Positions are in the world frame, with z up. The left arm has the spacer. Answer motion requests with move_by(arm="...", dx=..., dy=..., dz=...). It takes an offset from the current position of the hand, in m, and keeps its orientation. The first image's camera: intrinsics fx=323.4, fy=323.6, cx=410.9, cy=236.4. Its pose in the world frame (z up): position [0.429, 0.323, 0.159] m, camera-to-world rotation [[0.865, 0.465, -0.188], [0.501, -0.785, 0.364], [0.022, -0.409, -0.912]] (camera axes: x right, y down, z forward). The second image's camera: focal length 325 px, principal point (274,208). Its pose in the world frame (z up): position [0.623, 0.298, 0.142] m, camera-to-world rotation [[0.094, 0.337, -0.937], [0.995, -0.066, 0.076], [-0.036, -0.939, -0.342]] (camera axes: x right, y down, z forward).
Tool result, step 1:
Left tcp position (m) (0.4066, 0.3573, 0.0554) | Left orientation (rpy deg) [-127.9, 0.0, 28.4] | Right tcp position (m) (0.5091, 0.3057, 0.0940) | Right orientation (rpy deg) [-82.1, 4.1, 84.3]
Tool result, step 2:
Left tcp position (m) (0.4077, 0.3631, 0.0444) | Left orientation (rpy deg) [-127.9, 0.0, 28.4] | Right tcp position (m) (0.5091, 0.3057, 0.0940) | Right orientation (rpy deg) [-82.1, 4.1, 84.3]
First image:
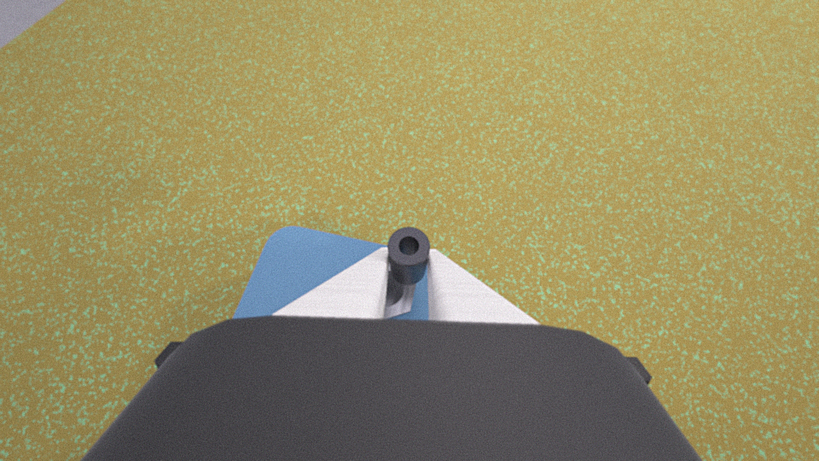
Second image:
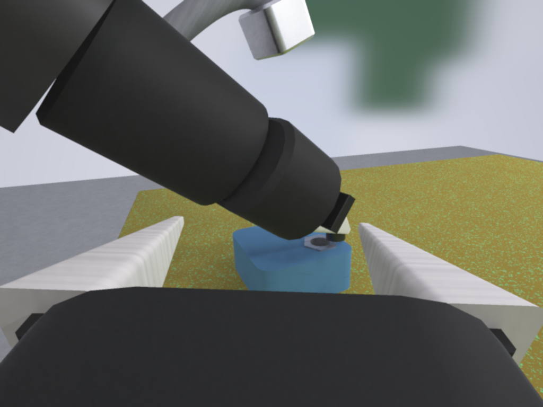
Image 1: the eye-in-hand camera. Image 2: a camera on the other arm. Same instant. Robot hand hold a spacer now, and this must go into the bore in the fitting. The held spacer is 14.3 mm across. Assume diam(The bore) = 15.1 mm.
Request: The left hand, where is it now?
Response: (0.4077, 0.3631, 0.0444)
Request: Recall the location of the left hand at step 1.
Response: (0.4066, 0.3573, 0.0554)
